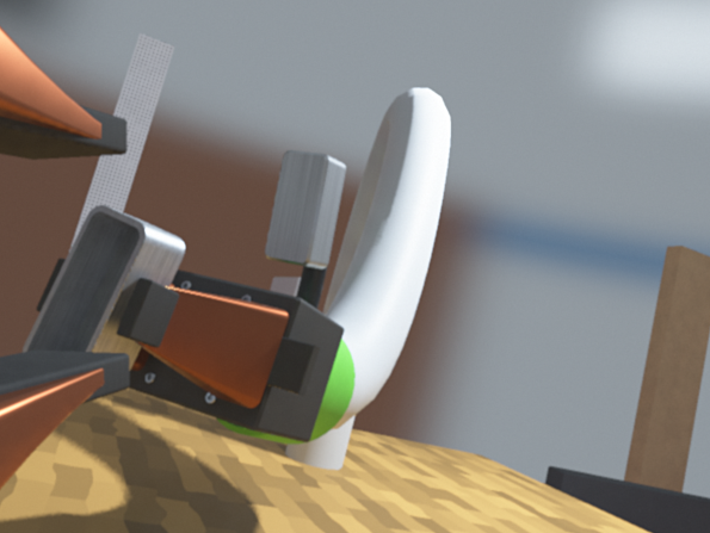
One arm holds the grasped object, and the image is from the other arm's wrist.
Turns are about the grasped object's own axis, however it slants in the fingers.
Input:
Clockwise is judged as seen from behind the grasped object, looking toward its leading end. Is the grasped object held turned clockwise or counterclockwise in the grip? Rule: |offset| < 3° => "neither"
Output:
Counterclockwise

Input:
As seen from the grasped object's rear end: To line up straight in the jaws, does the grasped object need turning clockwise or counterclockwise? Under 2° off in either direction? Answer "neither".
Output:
Clockwise

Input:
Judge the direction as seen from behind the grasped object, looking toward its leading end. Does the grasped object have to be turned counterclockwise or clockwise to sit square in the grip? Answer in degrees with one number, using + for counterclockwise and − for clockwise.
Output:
-10
